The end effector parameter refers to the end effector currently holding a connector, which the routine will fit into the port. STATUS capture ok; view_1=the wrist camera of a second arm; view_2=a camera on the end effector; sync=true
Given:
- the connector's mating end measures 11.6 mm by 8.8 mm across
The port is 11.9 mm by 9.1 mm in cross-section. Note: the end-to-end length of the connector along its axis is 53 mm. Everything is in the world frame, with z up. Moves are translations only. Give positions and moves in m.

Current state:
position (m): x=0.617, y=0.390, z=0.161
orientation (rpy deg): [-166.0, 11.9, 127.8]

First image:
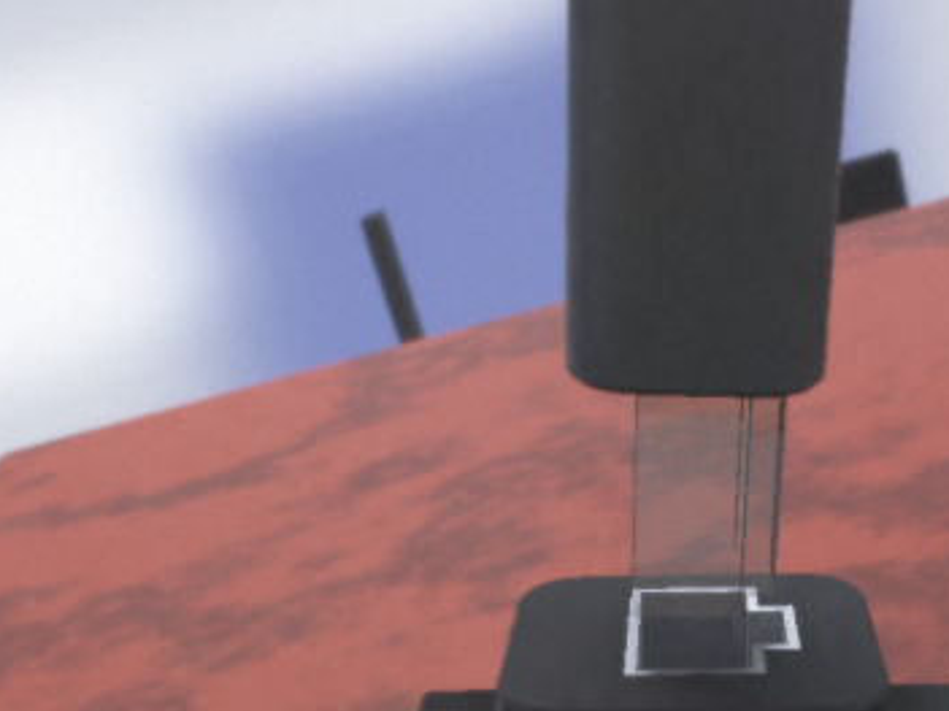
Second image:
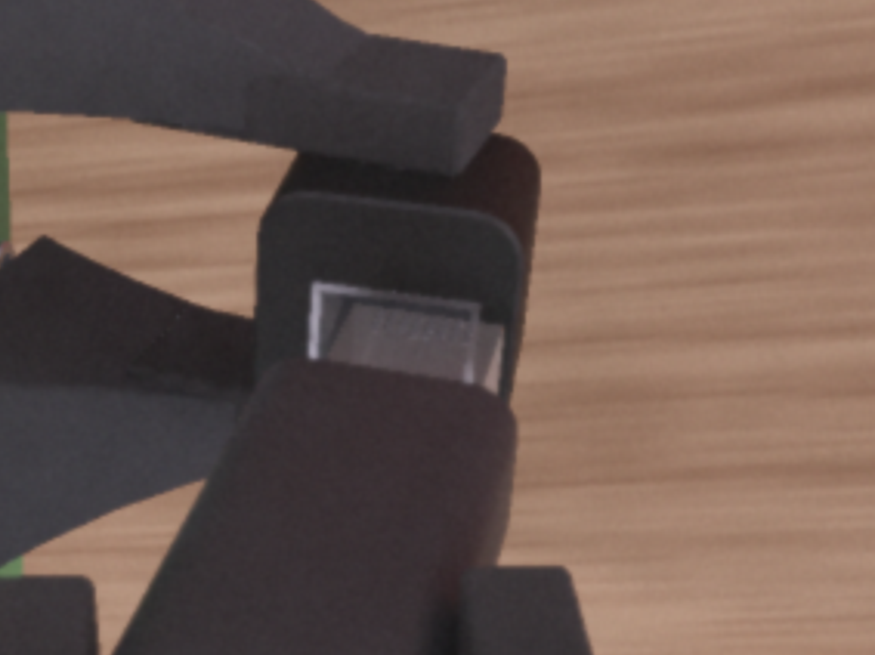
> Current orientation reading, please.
[-166.0, 11.9, 127.8]
